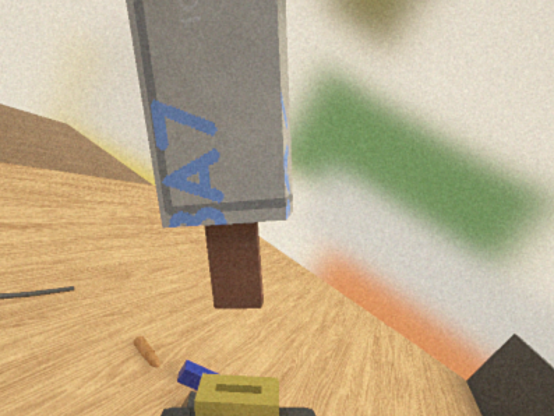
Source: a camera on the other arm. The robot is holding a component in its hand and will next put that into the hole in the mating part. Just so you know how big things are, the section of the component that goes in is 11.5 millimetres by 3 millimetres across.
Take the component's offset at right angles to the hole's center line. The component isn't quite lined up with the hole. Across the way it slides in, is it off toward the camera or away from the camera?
away
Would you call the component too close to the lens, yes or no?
No
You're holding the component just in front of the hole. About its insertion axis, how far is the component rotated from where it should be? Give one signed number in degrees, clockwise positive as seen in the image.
+8°
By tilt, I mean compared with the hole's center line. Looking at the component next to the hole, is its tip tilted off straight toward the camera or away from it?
Its tip is tilted off toward the camera.
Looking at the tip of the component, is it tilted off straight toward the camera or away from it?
Toward
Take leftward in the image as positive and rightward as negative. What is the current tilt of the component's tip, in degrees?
-6°
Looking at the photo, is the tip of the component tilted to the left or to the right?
To the right.
